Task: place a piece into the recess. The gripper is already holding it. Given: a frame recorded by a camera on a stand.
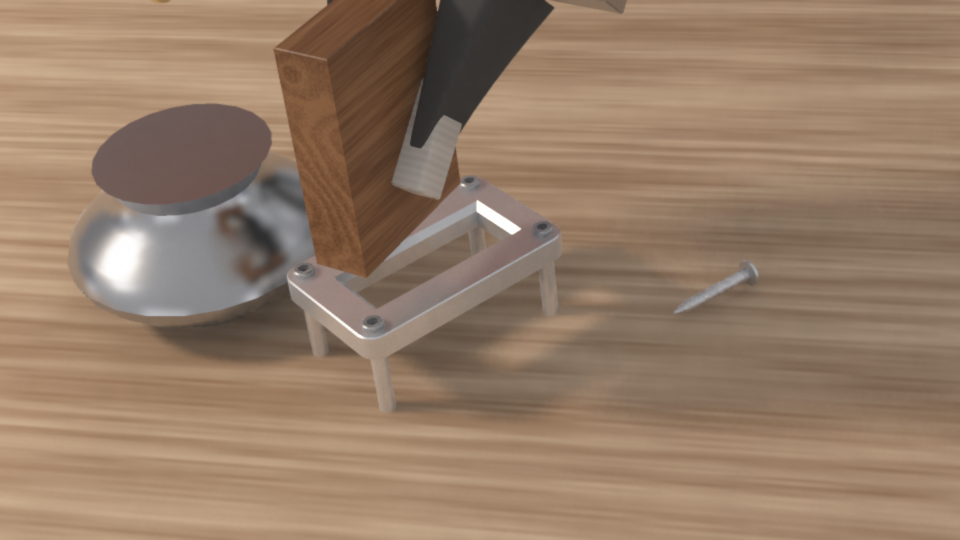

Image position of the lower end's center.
(390, 223)
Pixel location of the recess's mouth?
(428, 253)
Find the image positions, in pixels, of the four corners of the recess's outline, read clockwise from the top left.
(342, 277), (476, 205), (511, 229), (377, 303)
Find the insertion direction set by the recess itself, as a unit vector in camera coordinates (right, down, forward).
[0.10, 0.79, 0.60]
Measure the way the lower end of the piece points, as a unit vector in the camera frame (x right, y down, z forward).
[0.10, 0.79, 0.60]
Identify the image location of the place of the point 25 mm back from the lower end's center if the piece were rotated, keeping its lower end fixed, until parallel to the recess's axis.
(378, 150)
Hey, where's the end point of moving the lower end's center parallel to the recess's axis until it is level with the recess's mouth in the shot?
(400, 281)
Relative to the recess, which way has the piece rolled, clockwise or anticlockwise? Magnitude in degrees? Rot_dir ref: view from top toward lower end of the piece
21° anticlockwise
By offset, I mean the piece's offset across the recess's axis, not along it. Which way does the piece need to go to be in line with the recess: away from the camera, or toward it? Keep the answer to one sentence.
It needs to go away from the camera.
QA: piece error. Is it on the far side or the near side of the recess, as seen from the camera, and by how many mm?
Near side, 12 mm
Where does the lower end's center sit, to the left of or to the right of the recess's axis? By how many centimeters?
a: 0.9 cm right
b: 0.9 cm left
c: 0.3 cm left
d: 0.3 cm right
b
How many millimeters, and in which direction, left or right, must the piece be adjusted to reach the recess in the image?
9 mm, right
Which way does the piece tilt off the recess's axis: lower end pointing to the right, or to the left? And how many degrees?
0°
